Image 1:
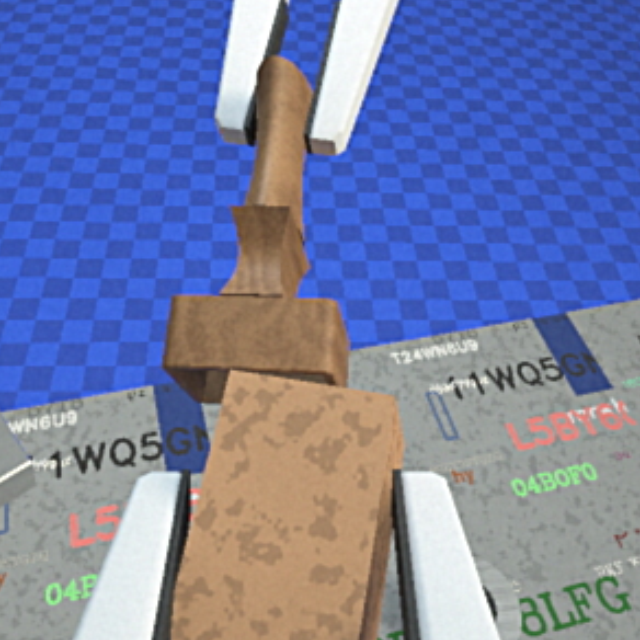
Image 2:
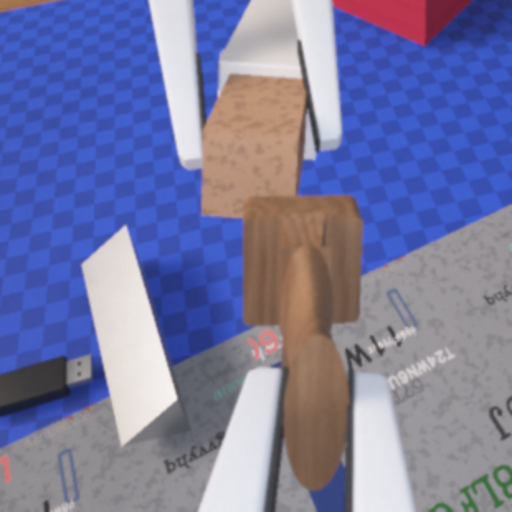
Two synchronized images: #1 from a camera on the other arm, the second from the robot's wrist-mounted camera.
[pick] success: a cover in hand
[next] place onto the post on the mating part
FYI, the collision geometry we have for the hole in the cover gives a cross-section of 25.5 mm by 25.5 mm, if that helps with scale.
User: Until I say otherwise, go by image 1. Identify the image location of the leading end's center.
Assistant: (258, 389)
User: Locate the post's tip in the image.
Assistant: (321, 408)
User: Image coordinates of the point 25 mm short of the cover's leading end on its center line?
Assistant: (271, 254)
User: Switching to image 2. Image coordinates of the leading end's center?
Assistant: (299, 246)
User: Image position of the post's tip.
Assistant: (249, 177)
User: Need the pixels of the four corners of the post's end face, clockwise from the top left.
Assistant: (202, 131), (298, 138), (293, 222), (201, 215)
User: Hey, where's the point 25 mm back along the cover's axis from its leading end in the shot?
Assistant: (305, 303)
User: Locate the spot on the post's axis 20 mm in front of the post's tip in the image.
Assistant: (236, 219)
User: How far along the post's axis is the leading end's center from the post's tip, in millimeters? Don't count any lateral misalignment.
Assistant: 5.9 mm
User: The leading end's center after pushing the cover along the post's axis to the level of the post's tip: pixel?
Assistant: (301, 233)
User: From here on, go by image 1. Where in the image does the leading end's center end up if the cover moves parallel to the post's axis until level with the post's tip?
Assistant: (250, 423)
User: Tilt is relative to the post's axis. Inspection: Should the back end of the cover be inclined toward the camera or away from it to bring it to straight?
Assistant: The back end should be inclined 3.8° away from the camera.
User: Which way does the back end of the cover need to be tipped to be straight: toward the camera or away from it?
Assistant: The back end needs to be tipped away from the camera.
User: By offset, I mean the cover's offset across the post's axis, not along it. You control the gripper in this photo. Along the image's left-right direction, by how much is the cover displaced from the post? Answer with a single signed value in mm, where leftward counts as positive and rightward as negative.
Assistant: +10.9 mm
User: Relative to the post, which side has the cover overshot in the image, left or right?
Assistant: Left
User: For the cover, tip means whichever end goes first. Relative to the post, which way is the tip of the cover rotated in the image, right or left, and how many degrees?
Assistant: Right, 8.0 degrees
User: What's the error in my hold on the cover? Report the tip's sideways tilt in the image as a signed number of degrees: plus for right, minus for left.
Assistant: 8.0°
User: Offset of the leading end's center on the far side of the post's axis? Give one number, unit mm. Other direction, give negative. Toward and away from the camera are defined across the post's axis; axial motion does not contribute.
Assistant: +18.7
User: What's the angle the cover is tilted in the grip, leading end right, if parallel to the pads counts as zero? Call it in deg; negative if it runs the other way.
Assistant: +7.1
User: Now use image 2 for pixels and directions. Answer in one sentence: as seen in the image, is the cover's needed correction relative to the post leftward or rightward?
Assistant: Its needed correction is leftward.
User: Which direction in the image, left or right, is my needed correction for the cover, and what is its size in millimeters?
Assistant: Left, 16.7 mm
